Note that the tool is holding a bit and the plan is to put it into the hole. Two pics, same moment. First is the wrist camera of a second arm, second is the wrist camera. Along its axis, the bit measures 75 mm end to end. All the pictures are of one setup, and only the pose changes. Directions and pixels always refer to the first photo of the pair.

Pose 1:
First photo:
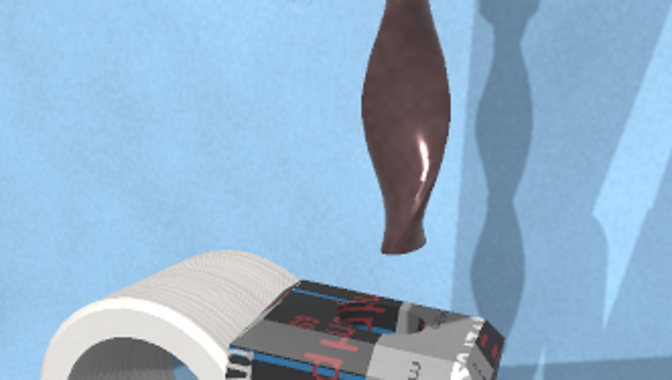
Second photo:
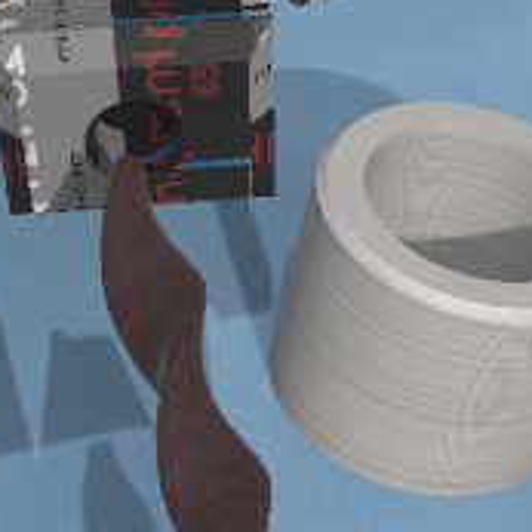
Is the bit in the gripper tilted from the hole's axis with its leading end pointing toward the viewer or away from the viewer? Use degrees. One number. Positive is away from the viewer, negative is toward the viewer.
-2
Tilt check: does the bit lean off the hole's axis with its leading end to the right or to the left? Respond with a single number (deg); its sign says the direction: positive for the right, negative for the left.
9

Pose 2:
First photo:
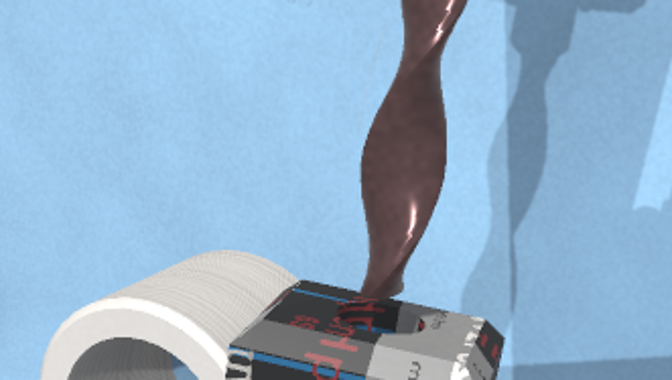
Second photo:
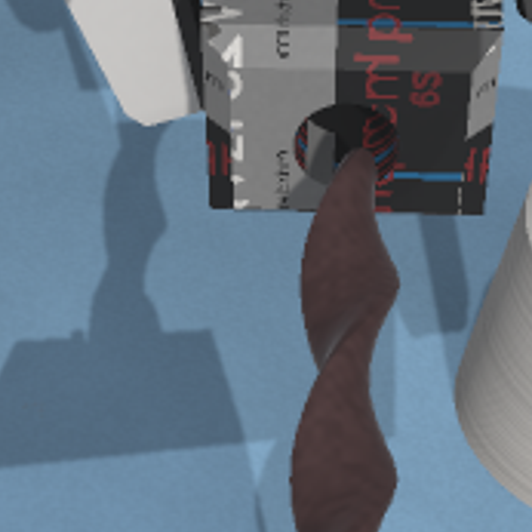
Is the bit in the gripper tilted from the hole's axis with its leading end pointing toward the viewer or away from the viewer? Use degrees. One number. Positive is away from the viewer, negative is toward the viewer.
0
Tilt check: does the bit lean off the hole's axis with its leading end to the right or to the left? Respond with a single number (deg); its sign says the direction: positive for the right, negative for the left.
0

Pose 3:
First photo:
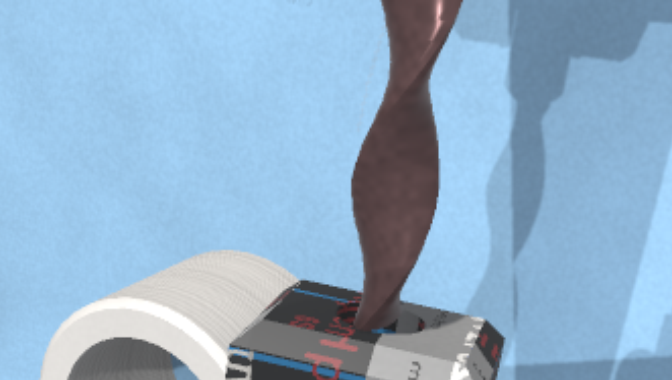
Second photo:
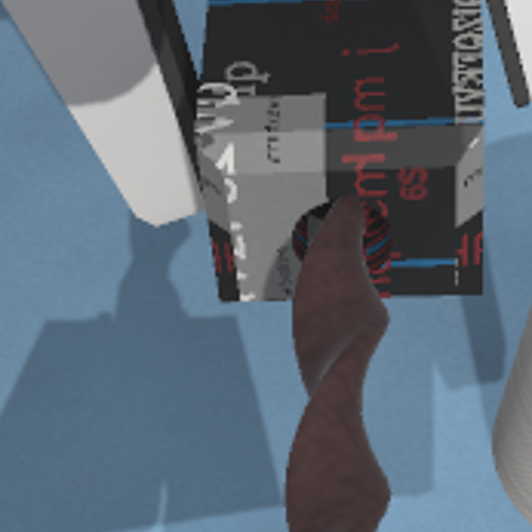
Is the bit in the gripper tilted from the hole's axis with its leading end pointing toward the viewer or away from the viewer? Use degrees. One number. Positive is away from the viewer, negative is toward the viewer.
6
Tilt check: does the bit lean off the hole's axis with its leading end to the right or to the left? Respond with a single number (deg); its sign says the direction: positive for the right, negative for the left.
2
